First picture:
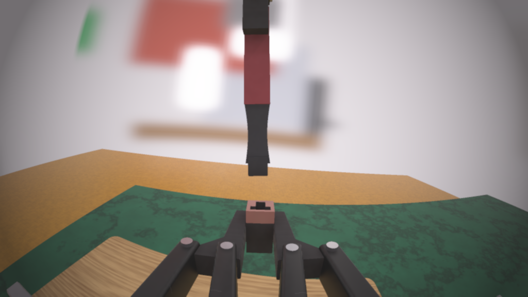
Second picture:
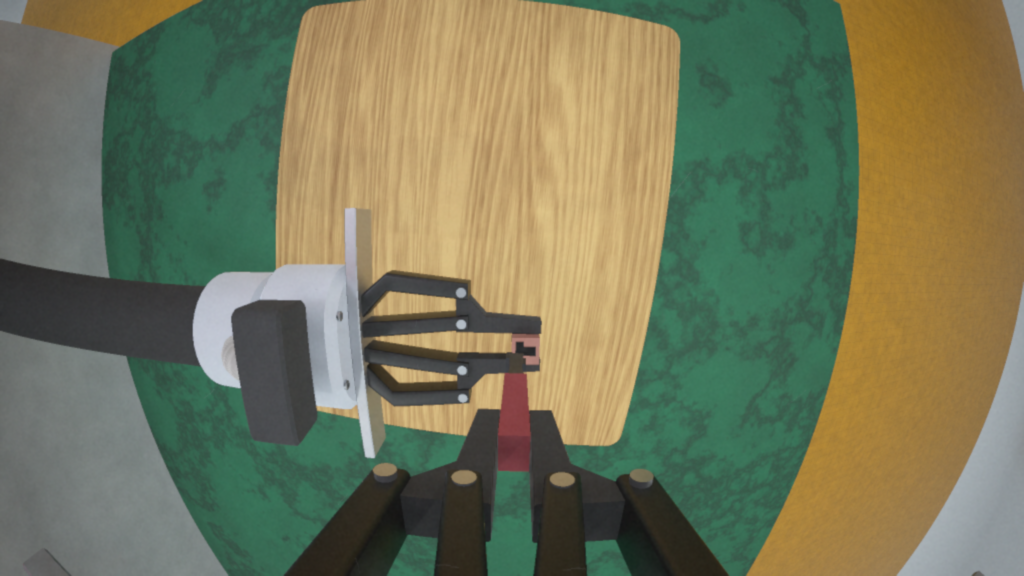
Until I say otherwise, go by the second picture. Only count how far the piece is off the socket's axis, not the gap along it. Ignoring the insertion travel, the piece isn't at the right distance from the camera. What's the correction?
Move it farther from the camera.
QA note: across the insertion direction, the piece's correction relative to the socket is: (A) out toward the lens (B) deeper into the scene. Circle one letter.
B
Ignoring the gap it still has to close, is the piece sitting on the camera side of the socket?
Yes
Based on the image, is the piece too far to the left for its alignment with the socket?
Yes
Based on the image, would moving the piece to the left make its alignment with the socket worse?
Yes
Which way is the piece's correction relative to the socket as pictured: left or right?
Right
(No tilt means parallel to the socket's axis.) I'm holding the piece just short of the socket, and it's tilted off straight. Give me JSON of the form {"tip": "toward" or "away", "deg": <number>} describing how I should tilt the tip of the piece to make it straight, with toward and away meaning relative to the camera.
{"tip": "toward", "deg": 2}
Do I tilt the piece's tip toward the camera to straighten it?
Yes.
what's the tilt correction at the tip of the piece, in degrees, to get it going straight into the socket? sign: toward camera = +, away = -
+2°
